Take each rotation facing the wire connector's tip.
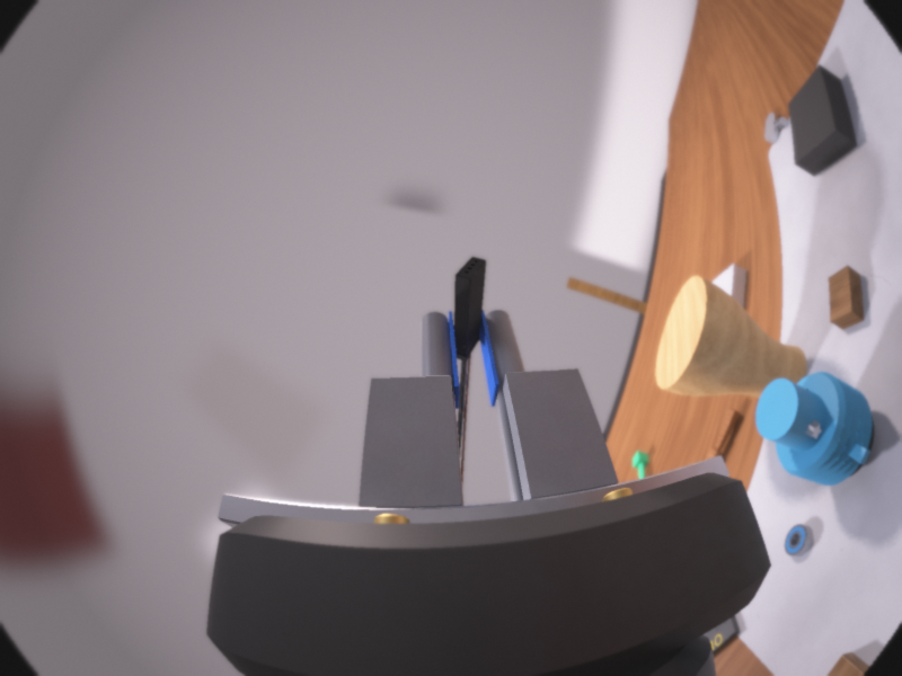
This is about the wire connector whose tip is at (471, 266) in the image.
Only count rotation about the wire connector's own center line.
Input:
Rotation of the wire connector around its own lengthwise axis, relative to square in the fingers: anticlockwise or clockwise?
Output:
clockwise
